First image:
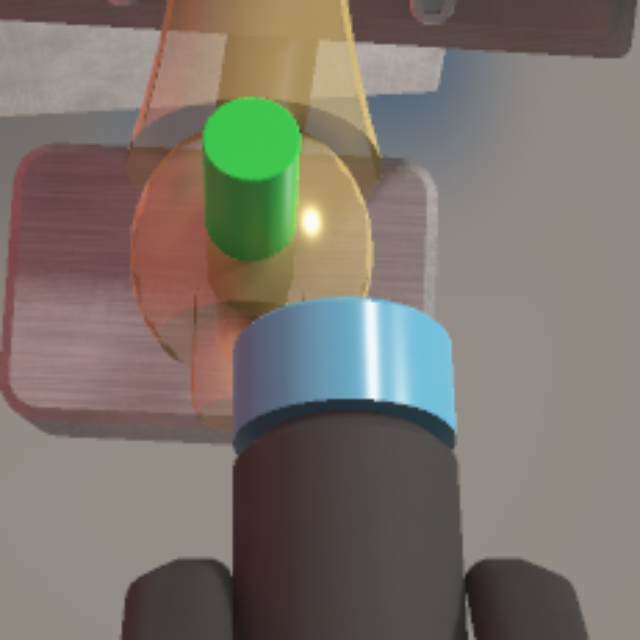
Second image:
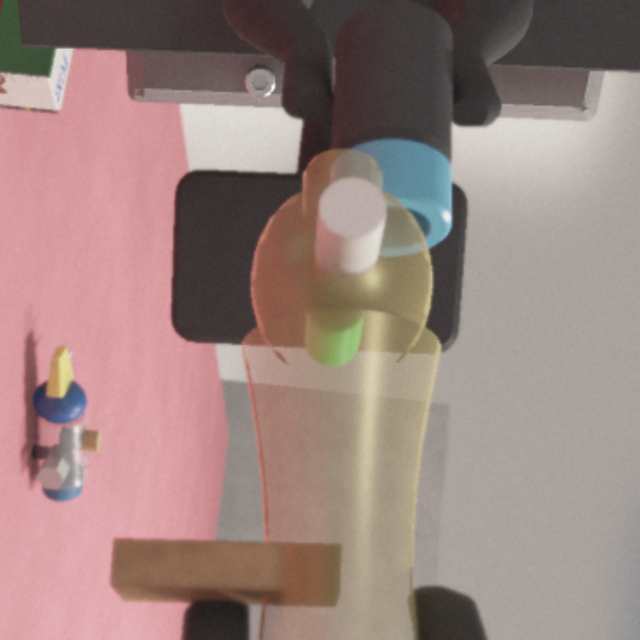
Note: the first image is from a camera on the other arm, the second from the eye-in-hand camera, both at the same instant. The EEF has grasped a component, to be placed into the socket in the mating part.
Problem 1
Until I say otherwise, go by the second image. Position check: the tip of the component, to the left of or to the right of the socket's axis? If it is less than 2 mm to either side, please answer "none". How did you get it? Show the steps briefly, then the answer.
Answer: Tip at (342, 167), socket at (389, 228)
Gap along the axis ≈ 0.2 mm
Pushed straight in, it lands at (342, 165)
Its miss has a component of 48.7 px left
Scale that way ≈ 10.34 px/mm
Offset = 48.7 / 10.34 = 4.7 mm
Answer: left

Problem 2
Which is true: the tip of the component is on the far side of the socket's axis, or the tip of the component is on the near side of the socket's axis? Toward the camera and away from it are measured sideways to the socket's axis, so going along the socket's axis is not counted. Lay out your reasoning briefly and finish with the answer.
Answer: Tip at (342, 167), socket at (389, 228)
Gap along the axis ≈ 0.2 mm
Pushed straight in, it lands at (342, 165)
Its miss has a component of 62.4 px to the near side
Scale that way ≈ 5.52 px/mm
Offset = 62.4 / 5.52 = 11.3 mm
Answer: near side

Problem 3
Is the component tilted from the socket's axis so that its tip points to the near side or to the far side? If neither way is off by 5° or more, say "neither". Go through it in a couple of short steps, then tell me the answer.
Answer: If it were straight, the component would be seen about 57° from end-on
It's seen about 58° from end-on
Its tail end leans 58 - 57 = 1° to the far side, so its tip points to the near side
Answer: neither
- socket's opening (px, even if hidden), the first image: (341, 343)
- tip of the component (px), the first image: (246, 415)
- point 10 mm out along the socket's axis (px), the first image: (337, 193)
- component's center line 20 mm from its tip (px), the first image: (254, 145)
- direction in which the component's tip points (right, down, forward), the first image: [-0.03, 0.91, -0.42]
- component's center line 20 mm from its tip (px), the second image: (340, 371)
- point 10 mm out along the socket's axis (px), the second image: (387, 318)
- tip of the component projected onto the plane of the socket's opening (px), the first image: (246, 419)
